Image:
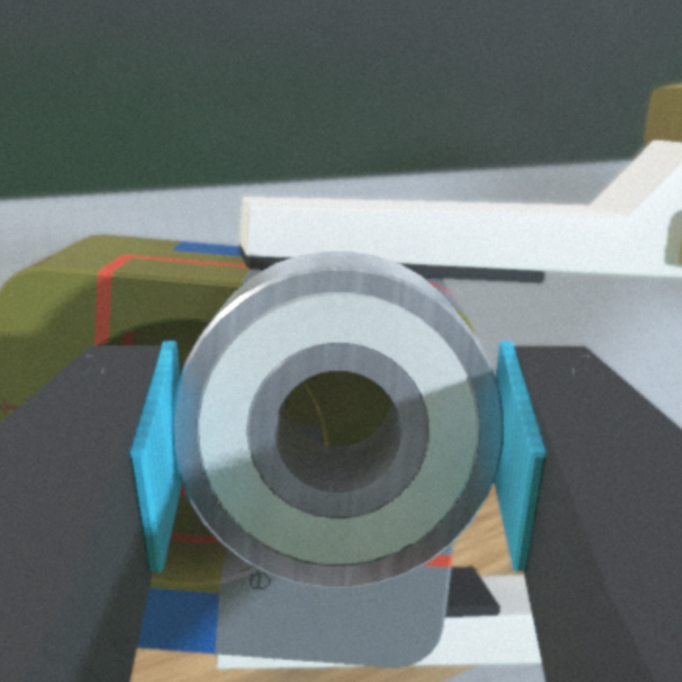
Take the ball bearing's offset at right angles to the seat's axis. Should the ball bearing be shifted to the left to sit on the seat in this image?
Yes
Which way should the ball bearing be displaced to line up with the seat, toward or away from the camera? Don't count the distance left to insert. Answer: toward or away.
away
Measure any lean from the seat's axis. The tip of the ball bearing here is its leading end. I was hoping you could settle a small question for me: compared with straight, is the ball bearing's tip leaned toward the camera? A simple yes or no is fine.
No
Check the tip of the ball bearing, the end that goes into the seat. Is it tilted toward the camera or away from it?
Away from it
